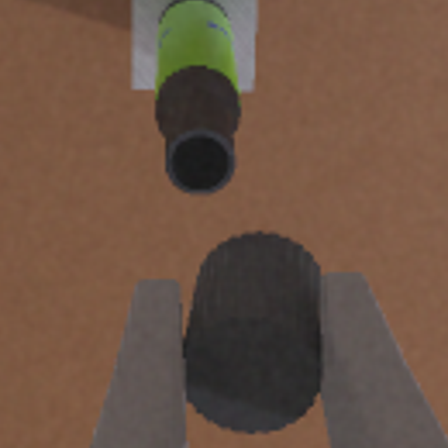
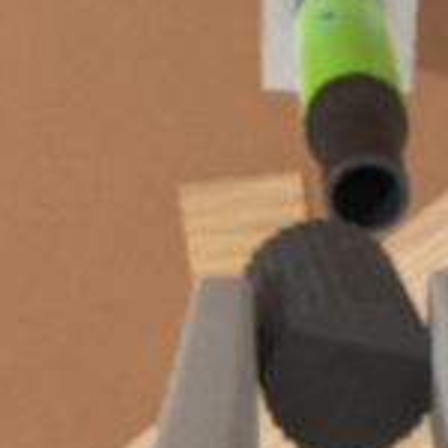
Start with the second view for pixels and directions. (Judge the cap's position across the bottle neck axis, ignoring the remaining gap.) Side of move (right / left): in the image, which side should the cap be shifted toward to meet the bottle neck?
Right

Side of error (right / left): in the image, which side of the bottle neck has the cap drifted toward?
Left

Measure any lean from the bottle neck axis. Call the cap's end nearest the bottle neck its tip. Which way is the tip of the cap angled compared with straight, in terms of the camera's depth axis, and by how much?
Away from the camera, 2°

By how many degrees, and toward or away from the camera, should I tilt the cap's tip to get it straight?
2 degrees, toward the camera.

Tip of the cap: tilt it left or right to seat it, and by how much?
Right by 7°

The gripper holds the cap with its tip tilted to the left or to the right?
The tip is tilted to the left.

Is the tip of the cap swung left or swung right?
It's swung left.

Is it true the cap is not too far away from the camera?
Yes
